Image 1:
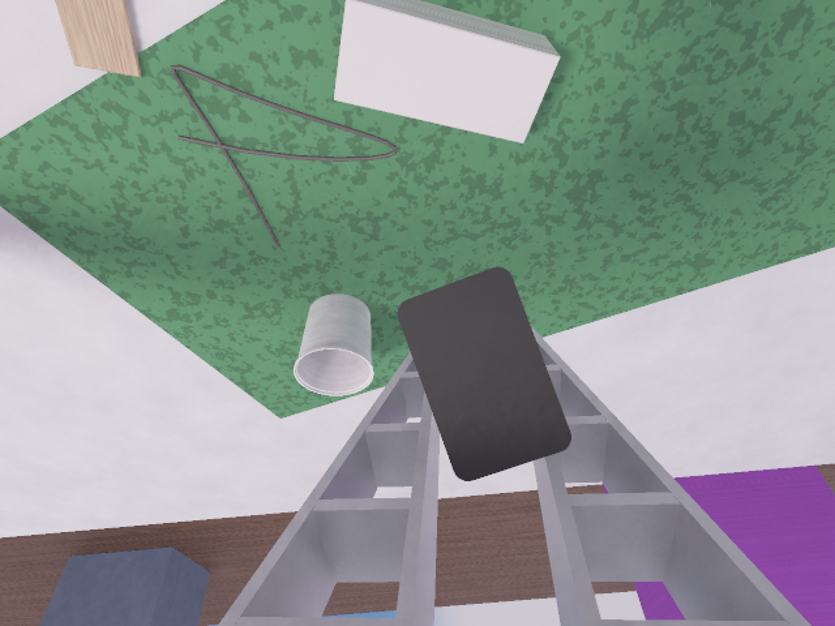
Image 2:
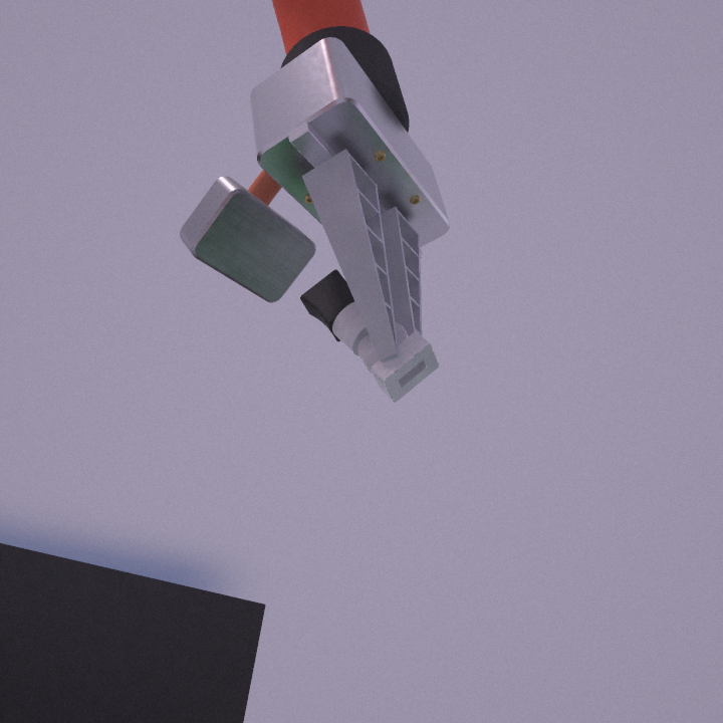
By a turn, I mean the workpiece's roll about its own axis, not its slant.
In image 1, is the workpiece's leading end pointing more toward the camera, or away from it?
Away
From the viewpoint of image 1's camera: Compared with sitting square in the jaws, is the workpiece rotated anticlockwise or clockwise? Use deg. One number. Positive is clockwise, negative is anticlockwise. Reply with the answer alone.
-16.4
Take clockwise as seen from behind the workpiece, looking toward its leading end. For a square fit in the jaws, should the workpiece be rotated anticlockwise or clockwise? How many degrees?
Clockwise, 16.4 degrees
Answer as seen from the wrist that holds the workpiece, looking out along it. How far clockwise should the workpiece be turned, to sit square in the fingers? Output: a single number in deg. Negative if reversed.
+16.4
